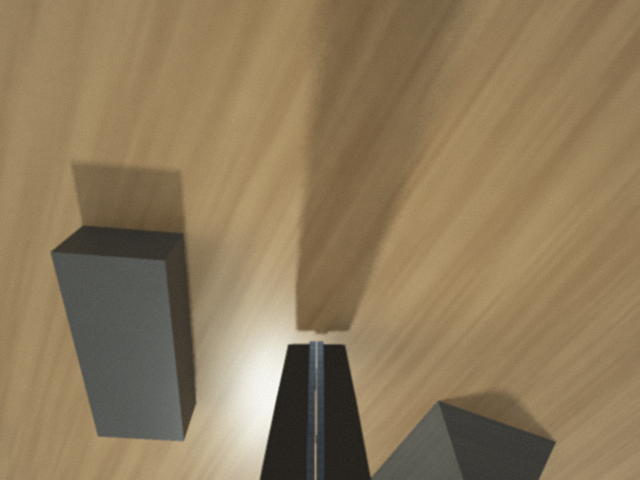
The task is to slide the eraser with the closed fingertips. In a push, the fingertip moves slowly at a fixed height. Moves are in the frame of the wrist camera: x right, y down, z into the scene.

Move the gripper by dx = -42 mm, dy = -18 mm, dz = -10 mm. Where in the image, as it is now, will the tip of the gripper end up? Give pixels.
[126, 287]

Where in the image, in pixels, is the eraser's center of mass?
[137, 342]

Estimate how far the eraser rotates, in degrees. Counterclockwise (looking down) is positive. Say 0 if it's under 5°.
32

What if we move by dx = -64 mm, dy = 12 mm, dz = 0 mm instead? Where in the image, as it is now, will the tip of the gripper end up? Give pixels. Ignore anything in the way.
[54, 406]

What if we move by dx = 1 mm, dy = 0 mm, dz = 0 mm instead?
[322, 357]

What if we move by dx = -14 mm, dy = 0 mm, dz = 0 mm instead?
[257, 356]
